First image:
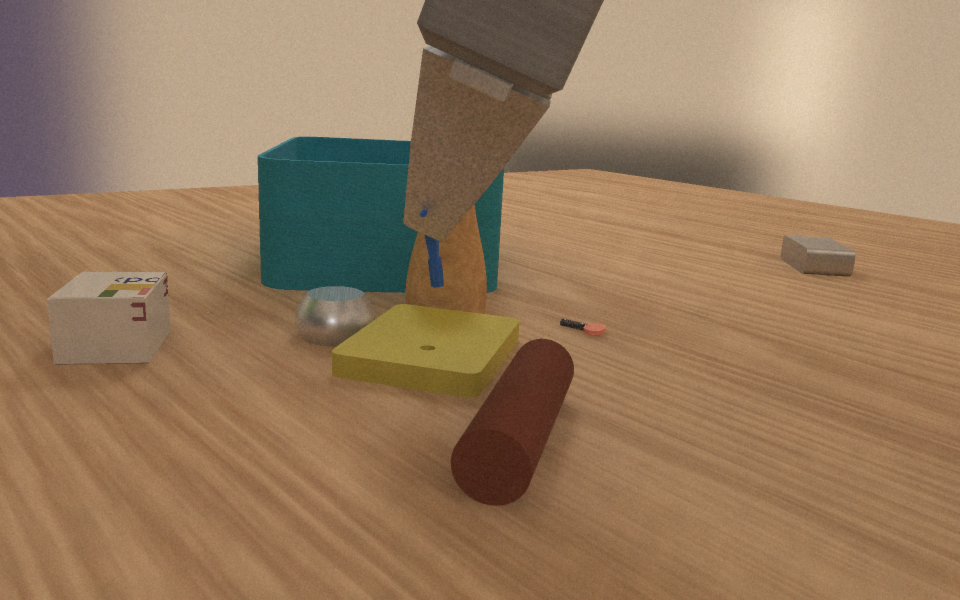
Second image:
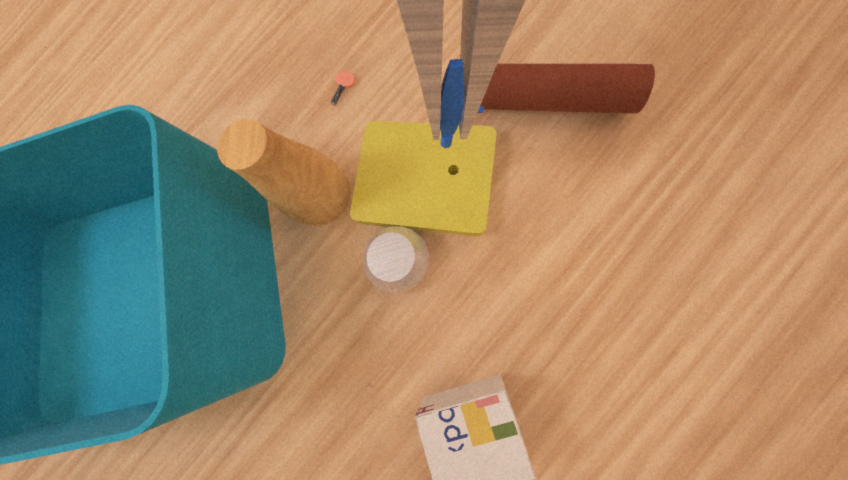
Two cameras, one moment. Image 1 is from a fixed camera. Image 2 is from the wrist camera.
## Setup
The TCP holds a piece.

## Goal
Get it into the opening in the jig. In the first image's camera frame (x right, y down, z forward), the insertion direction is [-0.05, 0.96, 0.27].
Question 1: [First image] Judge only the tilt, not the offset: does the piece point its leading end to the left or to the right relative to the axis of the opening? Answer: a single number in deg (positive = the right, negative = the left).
8
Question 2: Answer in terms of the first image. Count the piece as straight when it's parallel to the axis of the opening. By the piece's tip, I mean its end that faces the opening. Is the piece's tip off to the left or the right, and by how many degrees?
The right, 8°
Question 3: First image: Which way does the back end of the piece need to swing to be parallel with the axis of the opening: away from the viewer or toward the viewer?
Away
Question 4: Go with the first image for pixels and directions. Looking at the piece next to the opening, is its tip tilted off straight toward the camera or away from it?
Its tip is tilted off away from the camera.
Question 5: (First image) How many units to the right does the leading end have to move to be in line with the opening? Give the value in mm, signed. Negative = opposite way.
-3
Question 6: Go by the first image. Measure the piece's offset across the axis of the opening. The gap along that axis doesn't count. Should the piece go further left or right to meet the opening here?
left
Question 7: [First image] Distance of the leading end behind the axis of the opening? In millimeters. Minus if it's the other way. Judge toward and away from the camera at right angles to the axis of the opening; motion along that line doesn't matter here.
1
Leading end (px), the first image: (437, 285)
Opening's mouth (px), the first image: (427, 347)
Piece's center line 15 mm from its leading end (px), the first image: (433, 250)
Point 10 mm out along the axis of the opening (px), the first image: (428, 324)
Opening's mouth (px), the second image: (453, 169)
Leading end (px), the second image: (446, 143)
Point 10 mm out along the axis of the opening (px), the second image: (452, 162)
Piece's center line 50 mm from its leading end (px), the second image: (453, 85)
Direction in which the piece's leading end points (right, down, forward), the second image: [0.02, 0.05, 1.00]
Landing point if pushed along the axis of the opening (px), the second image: (450, 165)
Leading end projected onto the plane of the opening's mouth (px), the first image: (435, 347)
